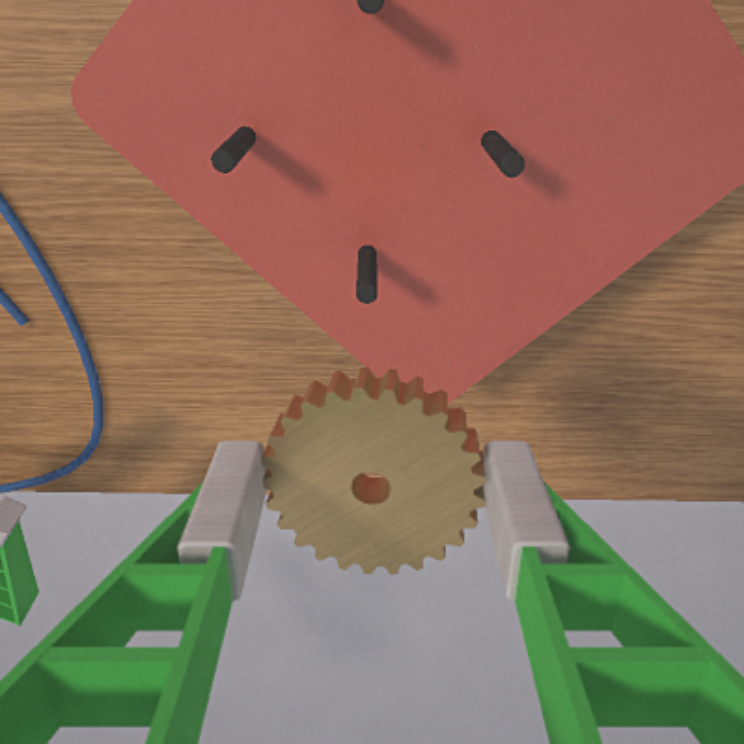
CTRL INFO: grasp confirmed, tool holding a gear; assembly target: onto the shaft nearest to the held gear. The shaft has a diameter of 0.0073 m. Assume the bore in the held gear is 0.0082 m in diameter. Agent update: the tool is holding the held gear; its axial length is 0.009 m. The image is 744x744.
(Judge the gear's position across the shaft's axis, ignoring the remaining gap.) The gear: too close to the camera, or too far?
Too far
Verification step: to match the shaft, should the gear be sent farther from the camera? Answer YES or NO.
NO
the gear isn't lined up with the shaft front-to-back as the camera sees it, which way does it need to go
forward, toward the camera
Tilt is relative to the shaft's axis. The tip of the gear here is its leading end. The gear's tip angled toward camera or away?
away
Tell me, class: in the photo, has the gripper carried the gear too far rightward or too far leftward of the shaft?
It has carried it too far rightward.
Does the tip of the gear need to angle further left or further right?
Further left
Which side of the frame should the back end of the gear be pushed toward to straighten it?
Right
